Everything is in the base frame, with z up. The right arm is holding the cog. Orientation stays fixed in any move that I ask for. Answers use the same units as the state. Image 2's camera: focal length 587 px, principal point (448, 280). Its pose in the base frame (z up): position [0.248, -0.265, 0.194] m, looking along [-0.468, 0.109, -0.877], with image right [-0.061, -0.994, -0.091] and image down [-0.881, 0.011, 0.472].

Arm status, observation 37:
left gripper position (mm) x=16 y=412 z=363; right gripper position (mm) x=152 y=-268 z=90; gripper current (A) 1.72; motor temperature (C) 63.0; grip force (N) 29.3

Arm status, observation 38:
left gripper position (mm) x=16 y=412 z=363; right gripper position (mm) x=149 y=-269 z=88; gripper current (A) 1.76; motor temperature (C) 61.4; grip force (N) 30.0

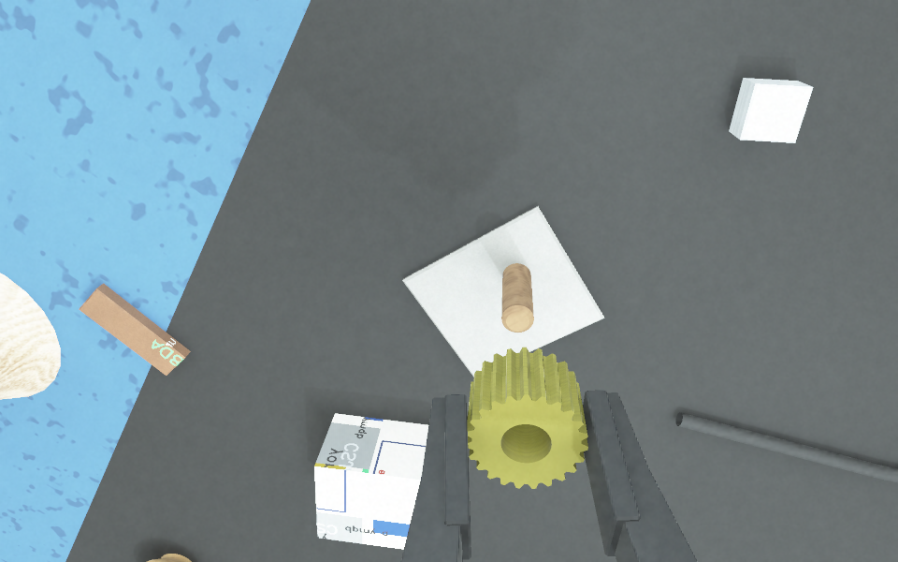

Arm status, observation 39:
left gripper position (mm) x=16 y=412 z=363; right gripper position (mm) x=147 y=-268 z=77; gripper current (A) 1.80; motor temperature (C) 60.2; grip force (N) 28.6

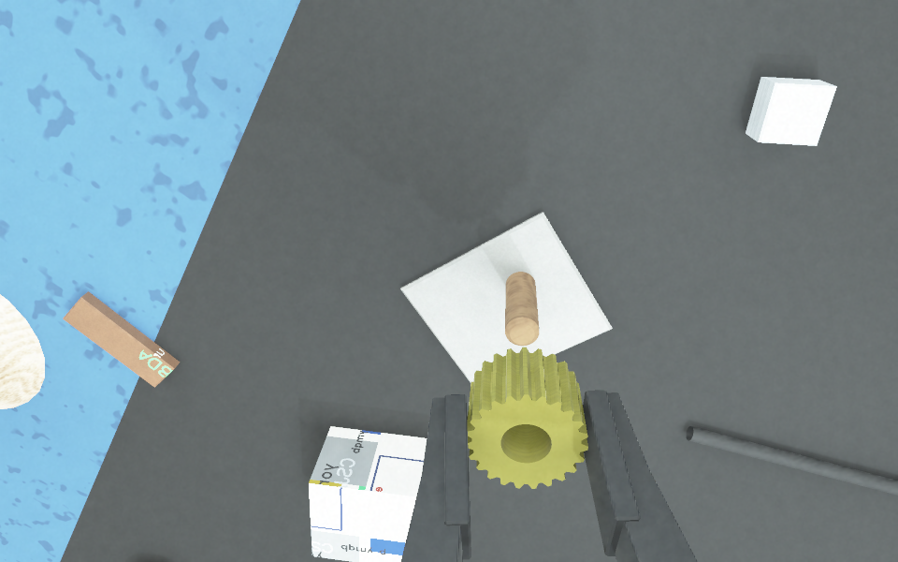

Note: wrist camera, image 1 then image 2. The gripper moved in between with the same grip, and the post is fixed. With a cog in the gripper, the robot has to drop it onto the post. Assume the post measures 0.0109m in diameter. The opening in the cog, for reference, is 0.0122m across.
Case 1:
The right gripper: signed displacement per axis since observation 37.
x=-5 y=0 z=-13
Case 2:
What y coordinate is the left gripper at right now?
412 mm
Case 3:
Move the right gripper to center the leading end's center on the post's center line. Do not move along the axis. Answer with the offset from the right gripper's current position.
x=-1 y=0 z=0
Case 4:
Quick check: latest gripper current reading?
1.80 A
